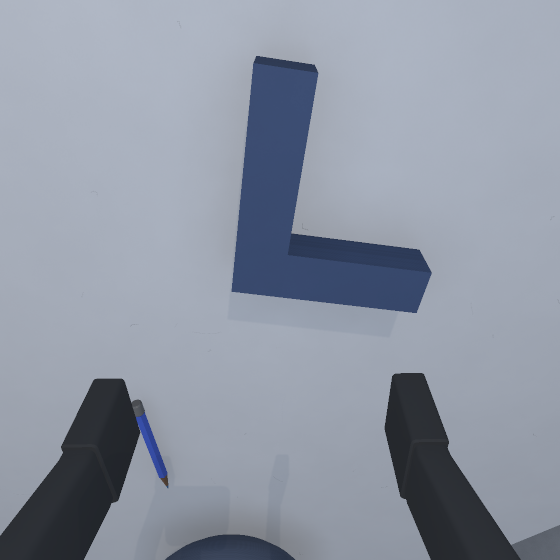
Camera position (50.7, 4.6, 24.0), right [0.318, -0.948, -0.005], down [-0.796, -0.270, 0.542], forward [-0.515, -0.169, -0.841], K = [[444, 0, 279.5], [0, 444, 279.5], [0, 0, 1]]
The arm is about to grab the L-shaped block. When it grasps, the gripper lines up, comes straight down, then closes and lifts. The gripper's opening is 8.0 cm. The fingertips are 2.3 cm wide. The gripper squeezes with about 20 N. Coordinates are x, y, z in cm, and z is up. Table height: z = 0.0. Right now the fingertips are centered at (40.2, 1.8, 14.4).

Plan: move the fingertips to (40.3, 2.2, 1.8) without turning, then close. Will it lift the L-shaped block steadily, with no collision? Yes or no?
Yes

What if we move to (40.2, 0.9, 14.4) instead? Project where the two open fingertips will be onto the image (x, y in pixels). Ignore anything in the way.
(161, 412) and (413, 408)

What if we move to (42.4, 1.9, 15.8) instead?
(127, 394) and (433, 389)

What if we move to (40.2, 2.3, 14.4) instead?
(116, 403) and (372, 398)

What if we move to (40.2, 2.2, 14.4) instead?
(121, 404) and (376, 399)

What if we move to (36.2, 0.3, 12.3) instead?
(172, 438) and (368, 435)

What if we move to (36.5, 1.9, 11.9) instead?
(134, 417) and (332, 414)

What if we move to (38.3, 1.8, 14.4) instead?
(124, 444) and (361, 441)

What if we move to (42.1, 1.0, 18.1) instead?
(134, 489) and (491, 485)
